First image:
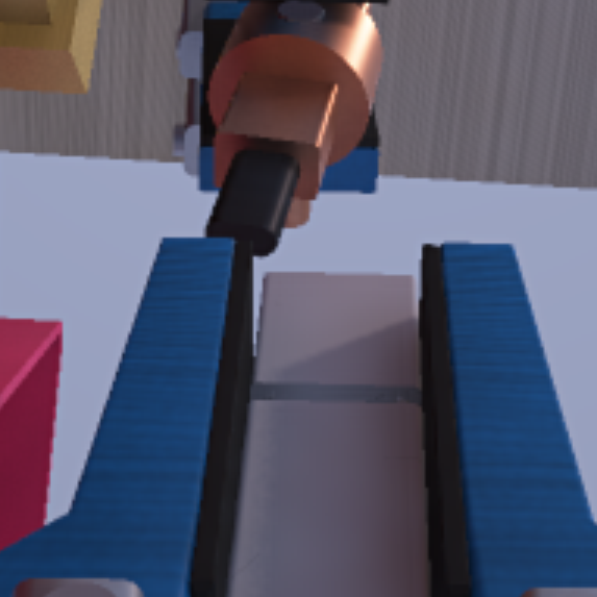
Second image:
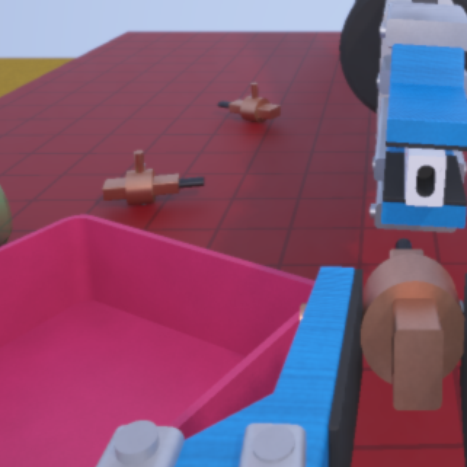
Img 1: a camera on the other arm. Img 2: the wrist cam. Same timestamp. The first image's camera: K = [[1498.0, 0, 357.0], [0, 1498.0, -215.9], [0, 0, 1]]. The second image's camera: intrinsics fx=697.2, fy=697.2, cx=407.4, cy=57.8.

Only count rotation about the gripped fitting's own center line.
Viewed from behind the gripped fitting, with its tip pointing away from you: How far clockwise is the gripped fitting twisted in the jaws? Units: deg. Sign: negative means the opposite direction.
-0.5
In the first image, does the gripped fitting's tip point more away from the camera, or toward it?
toward
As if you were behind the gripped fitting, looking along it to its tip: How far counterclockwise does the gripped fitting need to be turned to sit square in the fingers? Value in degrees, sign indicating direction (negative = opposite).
-0.5
